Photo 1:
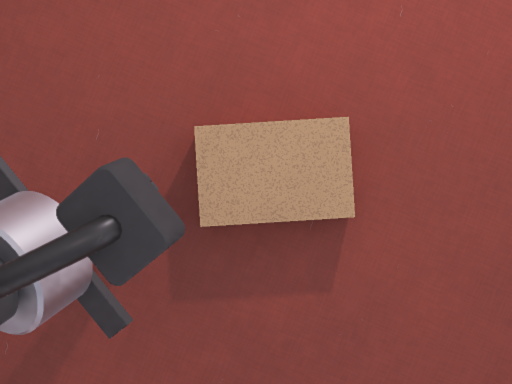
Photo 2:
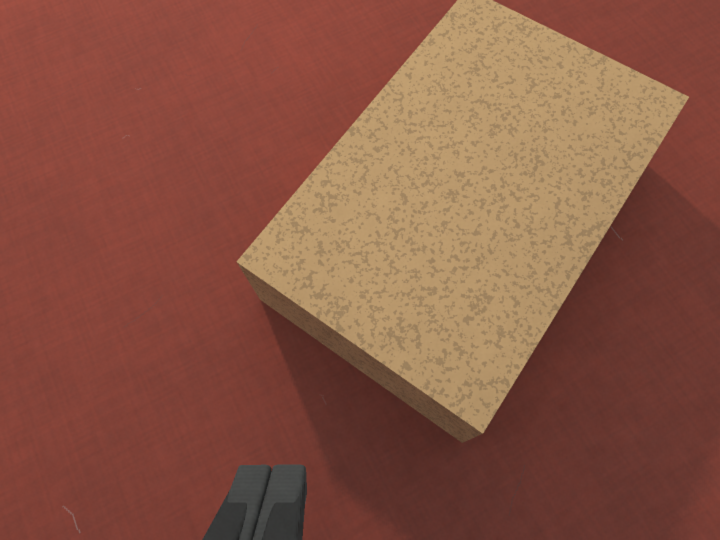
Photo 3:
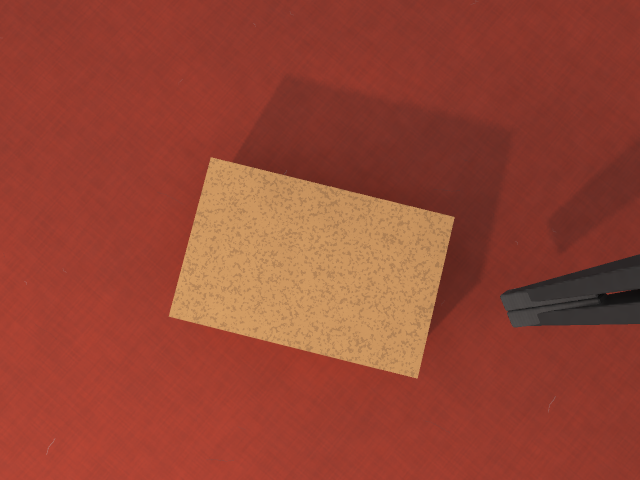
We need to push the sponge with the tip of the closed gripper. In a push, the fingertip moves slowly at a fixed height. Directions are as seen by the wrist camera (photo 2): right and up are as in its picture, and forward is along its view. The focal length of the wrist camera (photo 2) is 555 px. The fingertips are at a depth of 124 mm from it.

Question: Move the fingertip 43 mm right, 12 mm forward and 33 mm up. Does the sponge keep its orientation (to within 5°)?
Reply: No.

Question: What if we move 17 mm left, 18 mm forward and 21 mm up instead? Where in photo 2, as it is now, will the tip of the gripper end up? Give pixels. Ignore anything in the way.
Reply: [217, 369]

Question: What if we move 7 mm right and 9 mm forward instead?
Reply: [307, 465]

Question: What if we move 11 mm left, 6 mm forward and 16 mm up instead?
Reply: [228, 402]
